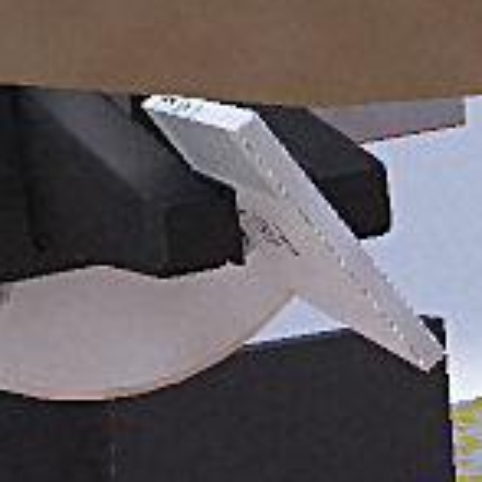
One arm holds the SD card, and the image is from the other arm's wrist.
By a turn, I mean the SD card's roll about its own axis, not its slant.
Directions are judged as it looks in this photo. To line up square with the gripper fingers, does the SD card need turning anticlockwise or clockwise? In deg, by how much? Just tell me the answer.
30.8° clockwise
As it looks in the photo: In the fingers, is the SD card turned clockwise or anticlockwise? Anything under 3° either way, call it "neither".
Anticlockwise
